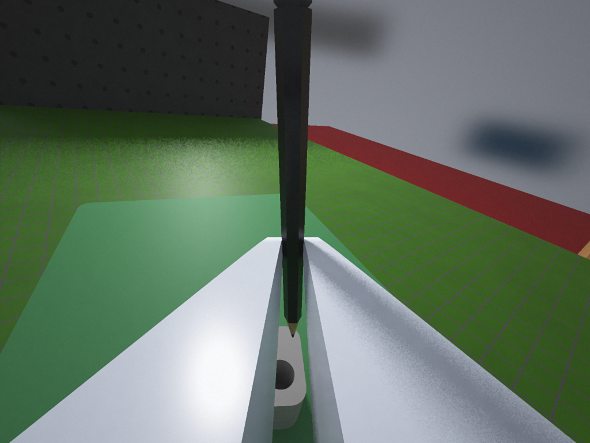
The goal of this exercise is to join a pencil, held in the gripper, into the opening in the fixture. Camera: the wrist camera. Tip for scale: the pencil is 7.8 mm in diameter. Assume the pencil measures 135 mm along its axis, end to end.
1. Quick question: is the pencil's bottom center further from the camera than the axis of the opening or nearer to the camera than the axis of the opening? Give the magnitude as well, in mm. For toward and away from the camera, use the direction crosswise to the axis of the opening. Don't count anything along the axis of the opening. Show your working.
Bottom at [292, 336], opening at [280, 373]
Gap along the axis ≈ 29.6 mm
Pushed straight in, it lands at [284, 370]
Its miss has a component of 4.6 px further from the camera
Scale that way ≈ 1.88 px/mm
Offset = 4.6 / 1.88 = 2.4 mm
=> 2.4 mm further
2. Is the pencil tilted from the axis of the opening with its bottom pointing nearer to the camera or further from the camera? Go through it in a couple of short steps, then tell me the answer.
Bottom at [292, 336]
50 mm back along its center line: [292, 263]
If it were straight, that would be at [312, 256]
The difference has a component of 9.6 px nearer to the camera
At about 1.65 px/mm, that's 9.6 / 1.65 = 5.8 mm
Its rear end leans asin(5.8 / 50) = 7° that way, so its bottom points further from the camera
=> further
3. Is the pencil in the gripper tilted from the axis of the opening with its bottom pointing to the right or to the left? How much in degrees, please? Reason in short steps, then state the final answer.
Bottom at [292, 336]
50 mm back along its center line: [292, 263]
If it were straight, that would be at [312, 256]
The difference has a component of 16.9 px to the left
At about 2.65 px/mm, that's 16.9 / 2.65 = 6.4 mm
Its rear end leans asin(6.4 / 50) = 7° that way, so its bottom points to the right
=> 7° right
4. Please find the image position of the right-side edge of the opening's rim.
[294, 378]
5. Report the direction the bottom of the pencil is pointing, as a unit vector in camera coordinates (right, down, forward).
[0.00, 0.82, 0.58]
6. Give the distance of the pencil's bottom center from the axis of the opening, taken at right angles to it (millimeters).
3.1
